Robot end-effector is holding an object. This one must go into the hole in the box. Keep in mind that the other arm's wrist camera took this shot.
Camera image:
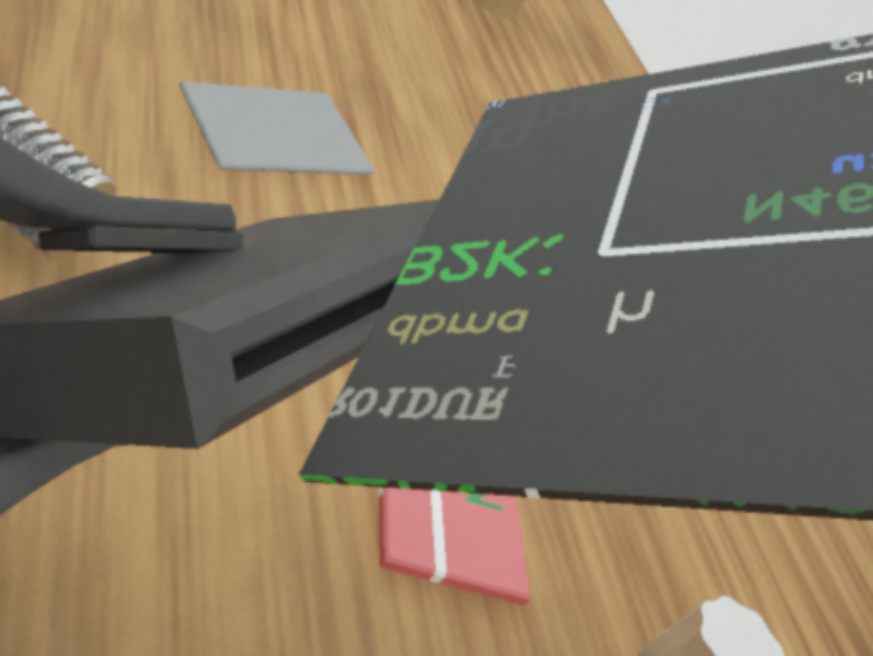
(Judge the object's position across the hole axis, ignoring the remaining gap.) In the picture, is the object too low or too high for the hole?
It's too high in the picture.
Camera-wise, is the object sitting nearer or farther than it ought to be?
nearer
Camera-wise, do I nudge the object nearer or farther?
farther
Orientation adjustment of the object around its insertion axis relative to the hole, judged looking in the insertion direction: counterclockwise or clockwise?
clockwise
